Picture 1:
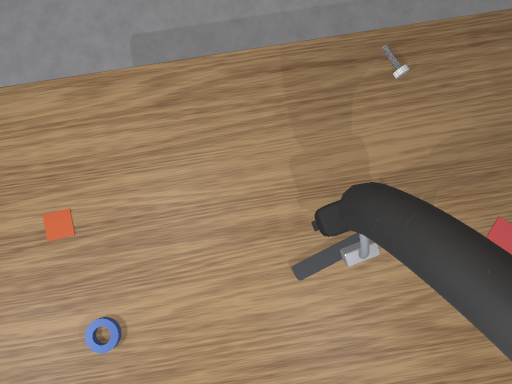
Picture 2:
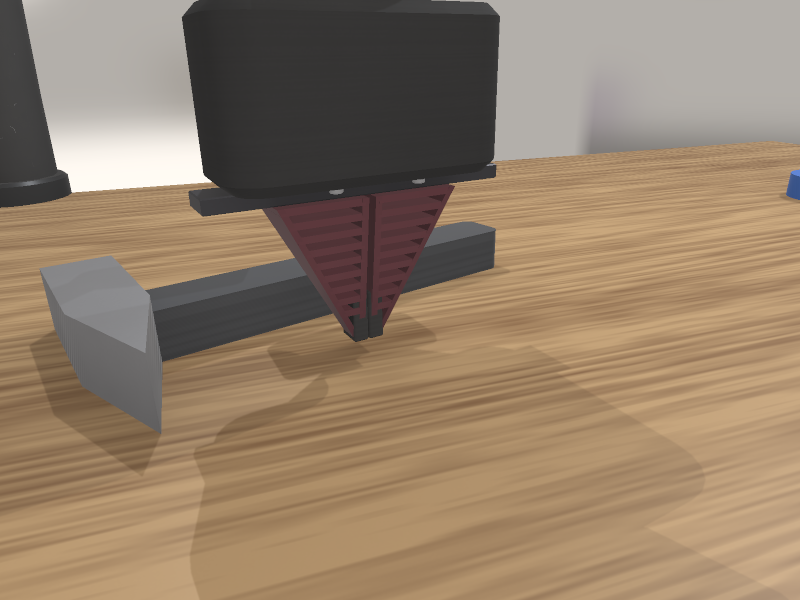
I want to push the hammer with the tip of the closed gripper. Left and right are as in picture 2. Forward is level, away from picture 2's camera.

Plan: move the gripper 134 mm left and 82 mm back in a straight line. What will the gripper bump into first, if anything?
The hammer
